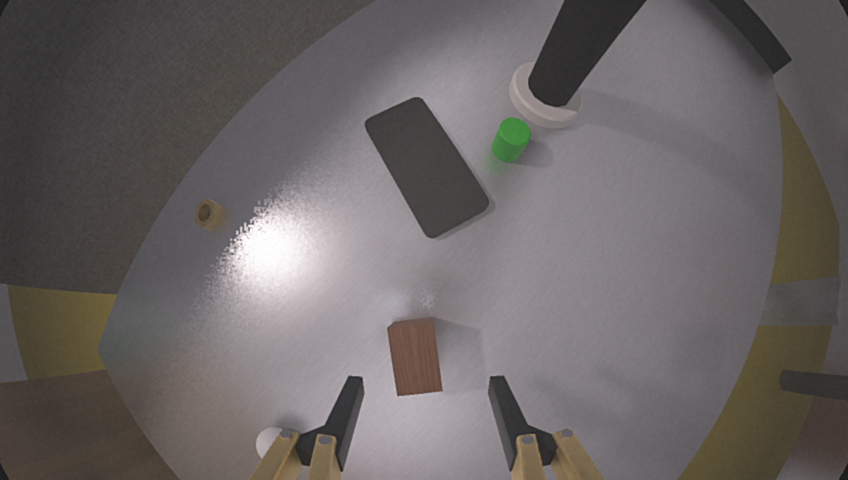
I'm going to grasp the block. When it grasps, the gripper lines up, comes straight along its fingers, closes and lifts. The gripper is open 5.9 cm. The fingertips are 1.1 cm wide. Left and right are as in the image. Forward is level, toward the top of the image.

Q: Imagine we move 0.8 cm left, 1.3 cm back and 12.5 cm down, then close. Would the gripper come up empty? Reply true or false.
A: false

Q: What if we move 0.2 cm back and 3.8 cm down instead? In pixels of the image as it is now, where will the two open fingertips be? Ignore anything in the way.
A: (376, 370) and (475, 370)

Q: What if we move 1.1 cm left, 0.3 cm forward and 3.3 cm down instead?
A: (356, 362) and (458, 363)

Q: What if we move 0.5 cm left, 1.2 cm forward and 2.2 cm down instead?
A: (361, 352) and (471, 352)

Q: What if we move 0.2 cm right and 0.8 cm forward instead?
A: (366, 369) and (492, 369)
